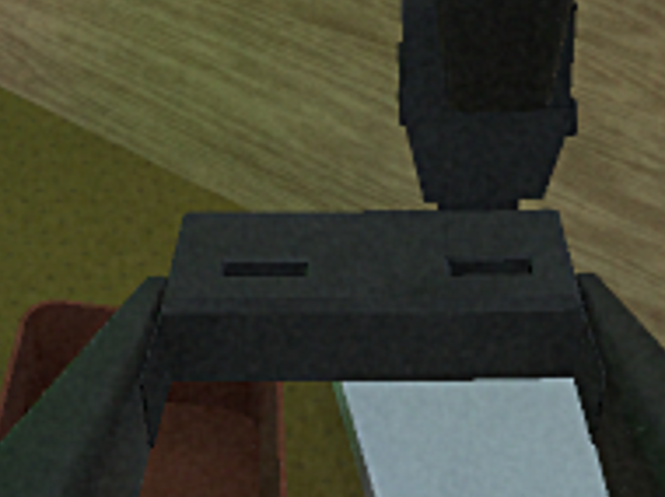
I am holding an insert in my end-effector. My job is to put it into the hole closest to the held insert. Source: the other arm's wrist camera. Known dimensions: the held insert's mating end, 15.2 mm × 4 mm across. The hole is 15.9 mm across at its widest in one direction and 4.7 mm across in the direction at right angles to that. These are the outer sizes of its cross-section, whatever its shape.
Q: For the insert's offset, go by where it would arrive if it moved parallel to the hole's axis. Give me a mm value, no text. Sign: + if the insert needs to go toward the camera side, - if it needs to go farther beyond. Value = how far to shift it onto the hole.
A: 2.9
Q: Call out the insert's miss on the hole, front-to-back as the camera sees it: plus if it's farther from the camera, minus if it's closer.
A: +2.9 mm
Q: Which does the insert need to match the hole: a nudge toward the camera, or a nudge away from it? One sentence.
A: It needs a nudge toward the camera.
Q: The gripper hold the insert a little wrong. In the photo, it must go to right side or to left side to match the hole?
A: Right side
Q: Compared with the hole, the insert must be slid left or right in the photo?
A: Right
